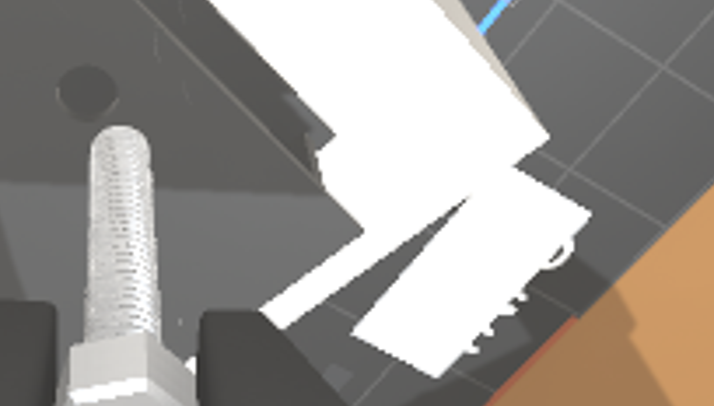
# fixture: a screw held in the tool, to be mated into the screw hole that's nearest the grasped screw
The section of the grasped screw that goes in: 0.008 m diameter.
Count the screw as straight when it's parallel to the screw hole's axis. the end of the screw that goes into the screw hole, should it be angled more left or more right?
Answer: right
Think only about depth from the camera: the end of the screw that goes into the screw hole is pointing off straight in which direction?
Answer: Toward the camera
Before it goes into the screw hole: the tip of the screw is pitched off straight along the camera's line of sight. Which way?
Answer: Toward the lens
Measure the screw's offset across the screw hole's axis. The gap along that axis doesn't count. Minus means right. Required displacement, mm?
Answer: 5 mm
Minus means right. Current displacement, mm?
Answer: -5 mm
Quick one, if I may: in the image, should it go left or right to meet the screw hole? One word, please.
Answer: left
